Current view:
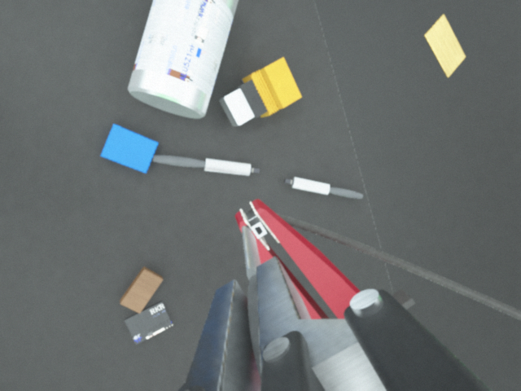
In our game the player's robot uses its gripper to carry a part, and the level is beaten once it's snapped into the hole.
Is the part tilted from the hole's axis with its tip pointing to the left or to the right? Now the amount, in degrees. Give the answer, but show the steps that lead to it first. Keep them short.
Tip at x=247, y=228
30 mm back along its center line: x=252, y=256
If it were straight, that would be at x=256, y=253
The difference has a component of 4.5 px to the left
At about 2.67 px/mm, that's 4.5 / 2.67 = 1.7 mm
Its tail end leans asin(1.7 / 30) = 3° that way, so its tip points to the right
=> Right, 3°
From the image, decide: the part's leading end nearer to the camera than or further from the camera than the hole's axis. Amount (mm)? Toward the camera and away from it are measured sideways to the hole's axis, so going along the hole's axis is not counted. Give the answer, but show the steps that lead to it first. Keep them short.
Tip at x=247, y=228, hole at x=258, y=230
Gap along the axis ≈ 6.8 mm
Pushed straight in, it lands at x=246, y=224
Its miss has a component of 10.5 px nearer to the camera
Scale that way ≈ 1.97 px/mm
Offset = 10.5 / 1.97 = 5.3 mm
=> Nearer, 5.3 mm
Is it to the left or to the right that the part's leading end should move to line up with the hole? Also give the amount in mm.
Right, 4.6 mm
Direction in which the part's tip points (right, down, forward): [-0.09, -0.25, 0.96]
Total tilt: 3°
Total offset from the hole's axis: 7.0 mm
